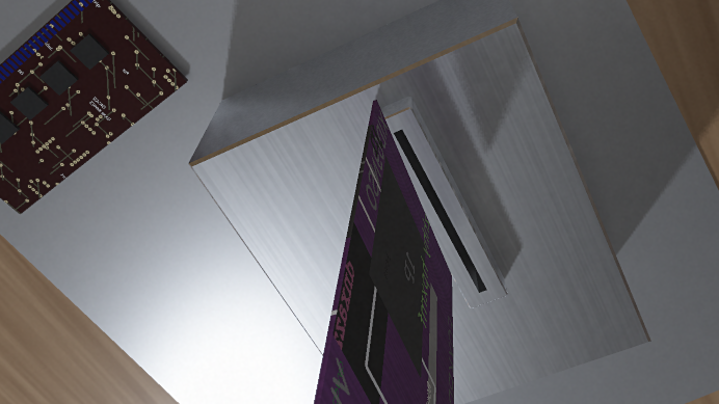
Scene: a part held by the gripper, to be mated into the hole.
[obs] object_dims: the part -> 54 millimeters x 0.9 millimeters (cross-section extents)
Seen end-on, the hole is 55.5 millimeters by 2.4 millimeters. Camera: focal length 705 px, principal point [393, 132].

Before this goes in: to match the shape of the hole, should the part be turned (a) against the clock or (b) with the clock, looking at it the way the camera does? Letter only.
a

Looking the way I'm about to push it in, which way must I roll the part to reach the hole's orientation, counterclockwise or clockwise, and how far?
Counterclockwise, 5°.

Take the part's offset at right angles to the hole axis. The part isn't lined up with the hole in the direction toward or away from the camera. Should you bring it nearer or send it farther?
Farther

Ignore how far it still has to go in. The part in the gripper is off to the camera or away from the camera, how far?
To the camera, 12.9 mm.

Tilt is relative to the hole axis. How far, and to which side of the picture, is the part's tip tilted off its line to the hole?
4° to the right

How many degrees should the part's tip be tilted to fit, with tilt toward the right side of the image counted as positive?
-4°

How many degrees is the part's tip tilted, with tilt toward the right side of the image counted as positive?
4°

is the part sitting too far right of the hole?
no

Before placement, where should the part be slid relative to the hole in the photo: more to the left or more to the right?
It should be slid more to the right.

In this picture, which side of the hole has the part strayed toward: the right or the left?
It has strayed toward the left.
